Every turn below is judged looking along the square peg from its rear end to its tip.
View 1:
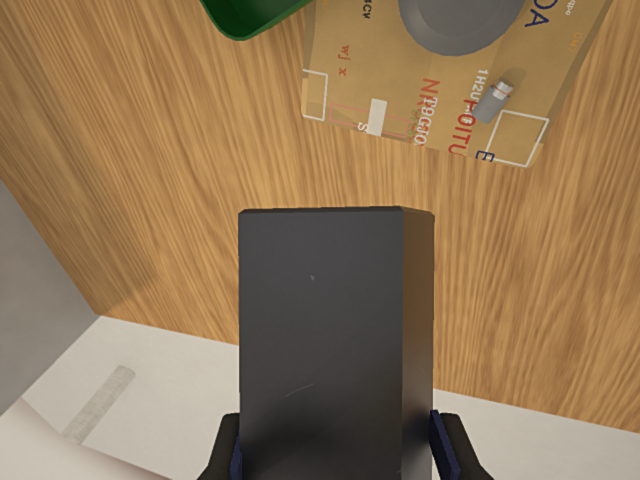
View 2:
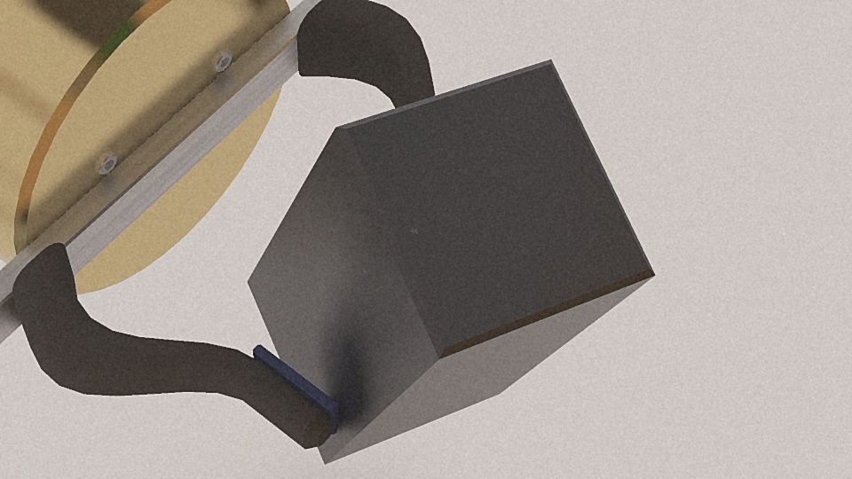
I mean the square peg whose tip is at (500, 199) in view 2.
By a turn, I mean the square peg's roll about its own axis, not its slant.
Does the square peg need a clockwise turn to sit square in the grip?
yes
